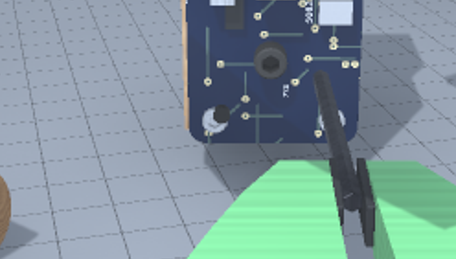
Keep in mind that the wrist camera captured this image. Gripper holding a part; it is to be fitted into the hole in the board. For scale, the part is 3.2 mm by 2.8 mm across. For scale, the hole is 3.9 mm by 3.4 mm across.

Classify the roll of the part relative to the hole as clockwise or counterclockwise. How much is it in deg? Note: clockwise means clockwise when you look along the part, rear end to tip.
Unclear from this view: probably between 4 degrees clockwise and 24 degrees counterclockwise. I'd look again from closer, or from another side.
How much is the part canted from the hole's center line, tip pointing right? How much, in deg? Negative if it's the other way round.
-2
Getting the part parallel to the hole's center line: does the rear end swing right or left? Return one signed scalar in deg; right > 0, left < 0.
-2
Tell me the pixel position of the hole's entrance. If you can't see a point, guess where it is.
(270, 64)
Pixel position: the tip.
(320, 77)
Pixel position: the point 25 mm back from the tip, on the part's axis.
(333, 128)
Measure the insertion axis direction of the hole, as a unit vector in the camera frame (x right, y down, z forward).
[0.01, -0.37, 0.93]
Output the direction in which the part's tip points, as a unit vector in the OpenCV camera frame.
[-0.02, -0.37, 0.93]
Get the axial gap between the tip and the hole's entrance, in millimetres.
8
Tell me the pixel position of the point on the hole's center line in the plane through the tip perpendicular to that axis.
(271, 78)
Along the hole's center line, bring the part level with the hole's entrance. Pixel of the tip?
(317, 63)
